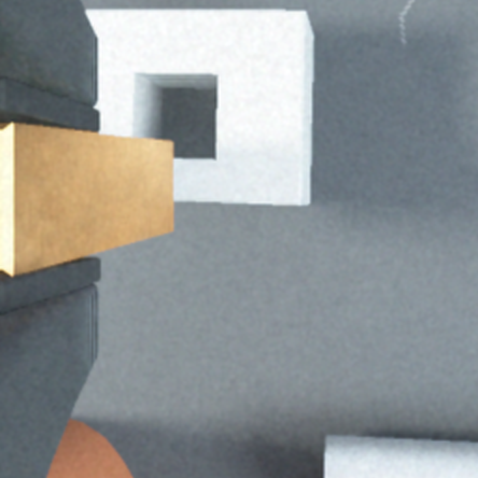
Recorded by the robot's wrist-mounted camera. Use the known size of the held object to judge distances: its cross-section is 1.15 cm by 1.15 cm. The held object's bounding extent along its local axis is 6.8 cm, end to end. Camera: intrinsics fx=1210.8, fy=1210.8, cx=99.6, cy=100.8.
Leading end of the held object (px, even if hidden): (130, 186)
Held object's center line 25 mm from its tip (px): (81, 189)
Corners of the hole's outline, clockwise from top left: (133, 72), (219, 73), (216, 160), (130, 157)
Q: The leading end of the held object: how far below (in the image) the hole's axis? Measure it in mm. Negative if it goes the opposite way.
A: 9.6
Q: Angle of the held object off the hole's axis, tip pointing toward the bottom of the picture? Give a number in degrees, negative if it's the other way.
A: -1
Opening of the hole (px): (174, 115)
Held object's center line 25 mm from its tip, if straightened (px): (88, 184)
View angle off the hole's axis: 10 deg
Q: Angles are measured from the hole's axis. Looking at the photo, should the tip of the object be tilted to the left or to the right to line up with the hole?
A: To the left.
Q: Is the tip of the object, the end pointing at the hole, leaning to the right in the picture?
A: Yes
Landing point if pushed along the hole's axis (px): (140, 186)
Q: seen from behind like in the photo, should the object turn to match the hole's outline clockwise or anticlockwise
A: clockwise
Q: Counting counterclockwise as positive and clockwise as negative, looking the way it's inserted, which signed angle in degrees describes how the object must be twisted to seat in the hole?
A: -2°
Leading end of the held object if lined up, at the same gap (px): (166, 112)
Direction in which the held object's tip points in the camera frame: [0.24, 0.05, 0.97]
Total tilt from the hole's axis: 2 deg
